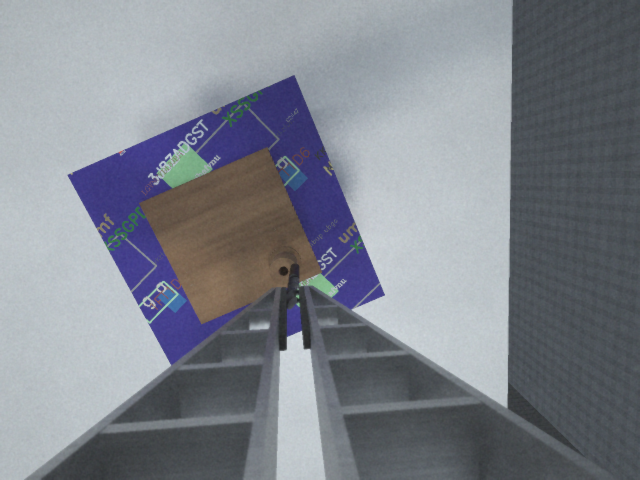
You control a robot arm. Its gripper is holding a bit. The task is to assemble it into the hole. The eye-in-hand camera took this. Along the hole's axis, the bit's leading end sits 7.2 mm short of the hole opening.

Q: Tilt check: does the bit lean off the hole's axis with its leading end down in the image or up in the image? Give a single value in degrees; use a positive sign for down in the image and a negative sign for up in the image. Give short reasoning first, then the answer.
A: Leading end at [295, 267]
50 mm back along its center line: [293, 290]
If it were straight, that would be at [293, 300]
The difference has a component of 10.7 px up in the image
At about 2.81 px/mm, that's 10.7 / 2.81 = 3.8 mm
Its tail end leans asin(3.8 / 50) = 4° that way, so its leading end points down in the image
=> 4
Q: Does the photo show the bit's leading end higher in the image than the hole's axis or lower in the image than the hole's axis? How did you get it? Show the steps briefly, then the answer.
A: Leading end at [295, 267], hole at [283, 271]
Gap along the axis ≈ 7.2 mm
Pushed straight in, it lands at [295, 264]
Its miss has a component of 6.7 px up in the image
Scale that way ≈ 1.99 px/mm
Offset = 6.7 / 1.99 = 3.4 mm
=> higher
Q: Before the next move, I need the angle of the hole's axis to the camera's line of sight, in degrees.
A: 14°
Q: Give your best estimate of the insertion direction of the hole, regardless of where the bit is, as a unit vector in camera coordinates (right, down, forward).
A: [-0.05, -0.17, 0.98]
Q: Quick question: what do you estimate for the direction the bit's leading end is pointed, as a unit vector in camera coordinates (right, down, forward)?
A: [-0.05, -0.10, 0.99]
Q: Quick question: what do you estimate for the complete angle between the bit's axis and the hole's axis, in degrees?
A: 4°
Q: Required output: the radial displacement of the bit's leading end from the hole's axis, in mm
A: 6.7 mm
